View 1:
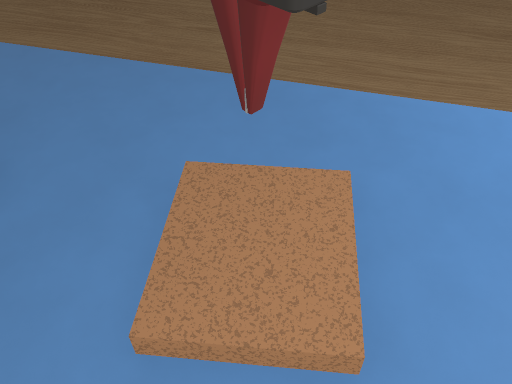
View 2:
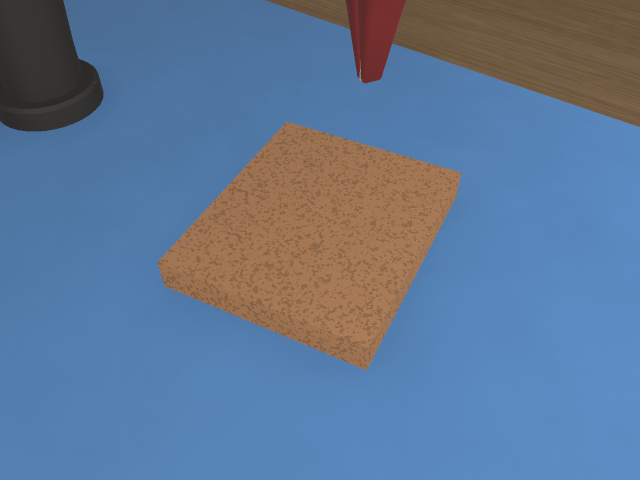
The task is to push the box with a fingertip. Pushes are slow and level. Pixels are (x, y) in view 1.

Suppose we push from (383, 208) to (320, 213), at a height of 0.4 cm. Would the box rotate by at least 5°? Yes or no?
Yes
